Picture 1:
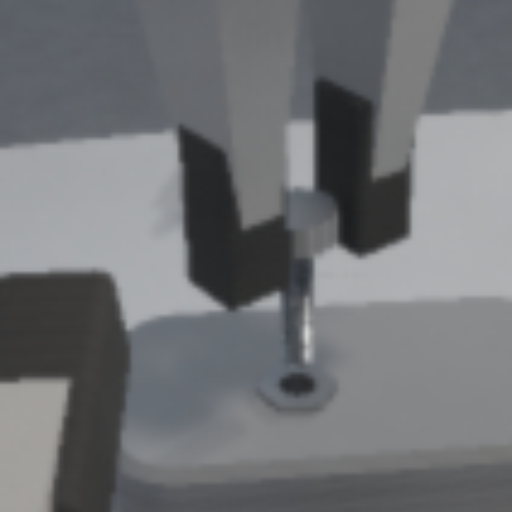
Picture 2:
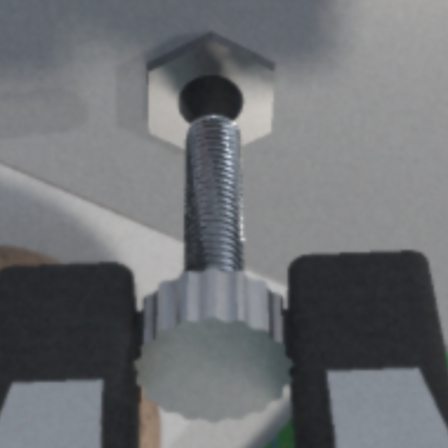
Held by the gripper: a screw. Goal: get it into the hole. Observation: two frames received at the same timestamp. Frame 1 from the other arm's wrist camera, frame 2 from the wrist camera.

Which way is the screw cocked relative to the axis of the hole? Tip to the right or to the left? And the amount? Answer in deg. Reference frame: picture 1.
0°
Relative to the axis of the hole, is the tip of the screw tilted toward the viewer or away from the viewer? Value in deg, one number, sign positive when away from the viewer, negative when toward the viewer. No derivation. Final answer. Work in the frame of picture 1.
+2
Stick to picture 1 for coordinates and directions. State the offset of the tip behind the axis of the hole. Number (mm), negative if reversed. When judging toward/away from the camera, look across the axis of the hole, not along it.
+0.1
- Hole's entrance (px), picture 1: (297, 384)
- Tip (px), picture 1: (298, 359)
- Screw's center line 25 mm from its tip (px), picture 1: (296, 223)
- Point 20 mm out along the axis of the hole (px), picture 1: (296, 277)
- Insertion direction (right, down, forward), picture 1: [-0.01, 0.78, 0.62]
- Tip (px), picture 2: (213, 136)
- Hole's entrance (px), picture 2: (210, 103)
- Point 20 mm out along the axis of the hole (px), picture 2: (216, 252)
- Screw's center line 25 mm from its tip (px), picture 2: (213, 347)
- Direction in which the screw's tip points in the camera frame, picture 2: [0.01, -0.78, 0.63]
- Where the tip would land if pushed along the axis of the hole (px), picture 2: (212, 103)
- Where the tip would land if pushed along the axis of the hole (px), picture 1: (298, 384)
